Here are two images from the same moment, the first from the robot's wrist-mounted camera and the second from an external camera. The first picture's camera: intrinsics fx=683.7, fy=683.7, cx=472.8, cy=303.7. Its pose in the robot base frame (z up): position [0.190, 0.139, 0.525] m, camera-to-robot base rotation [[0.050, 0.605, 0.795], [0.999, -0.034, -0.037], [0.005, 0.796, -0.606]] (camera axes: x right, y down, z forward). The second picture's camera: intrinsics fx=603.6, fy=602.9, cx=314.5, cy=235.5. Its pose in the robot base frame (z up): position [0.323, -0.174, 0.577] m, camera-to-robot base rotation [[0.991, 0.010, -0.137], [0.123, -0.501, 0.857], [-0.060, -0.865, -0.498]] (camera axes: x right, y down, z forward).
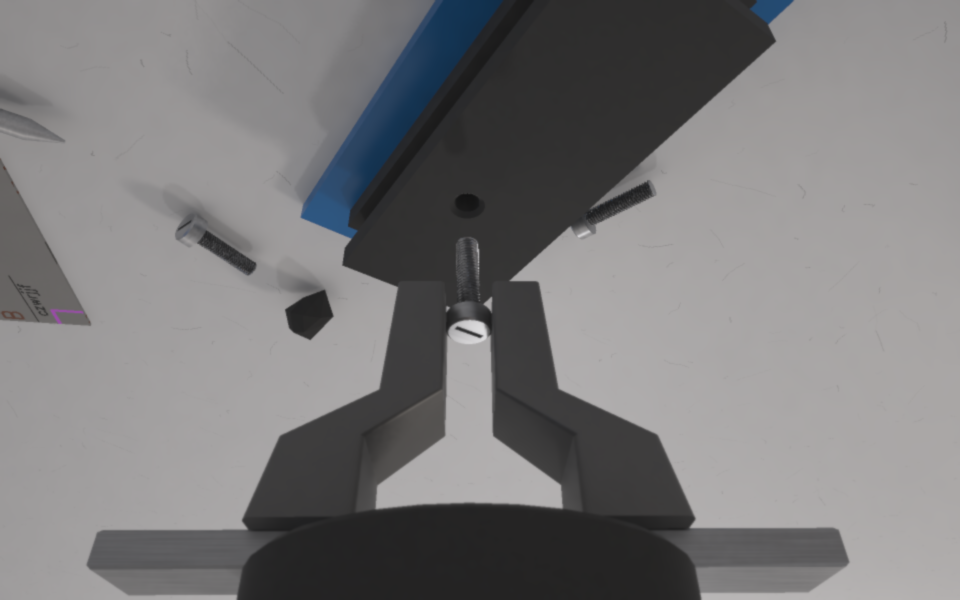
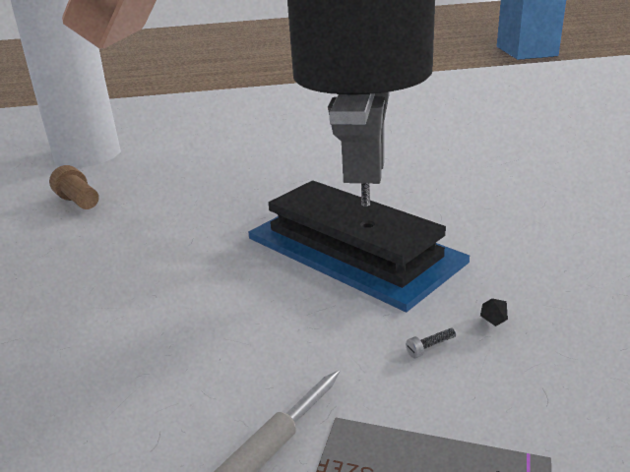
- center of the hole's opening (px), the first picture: [467, 206]
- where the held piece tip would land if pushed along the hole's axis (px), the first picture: [467, 203]
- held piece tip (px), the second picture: [365, 204]
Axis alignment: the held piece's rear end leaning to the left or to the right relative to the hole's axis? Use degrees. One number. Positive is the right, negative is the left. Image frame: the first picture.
+1
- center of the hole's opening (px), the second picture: [367, 224]
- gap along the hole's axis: 13 mm
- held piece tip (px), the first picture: [467, 243]
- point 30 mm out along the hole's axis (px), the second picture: [366, 176]
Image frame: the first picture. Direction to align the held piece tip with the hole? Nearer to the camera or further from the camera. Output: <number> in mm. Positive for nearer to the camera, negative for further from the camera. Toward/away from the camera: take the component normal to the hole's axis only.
-1
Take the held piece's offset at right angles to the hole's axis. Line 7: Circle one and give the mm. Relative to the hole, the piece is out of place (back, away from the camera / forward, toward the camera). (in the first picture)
Forward, toward the camera, 1 mm
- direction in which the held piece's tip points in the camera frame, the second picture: [0.06, 0.87, 0.48]
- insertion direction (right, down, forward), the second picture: [0.06, 0.87, 0.50]
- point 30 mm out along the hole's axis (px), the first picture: [467, 306]
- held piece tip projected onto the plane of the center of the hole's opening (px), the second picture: [366, 224]
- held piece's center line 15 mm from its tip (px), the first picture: [468, 295]
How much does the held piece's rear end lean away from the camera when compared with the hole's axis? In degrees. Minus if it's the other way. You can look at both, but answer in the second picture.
+1
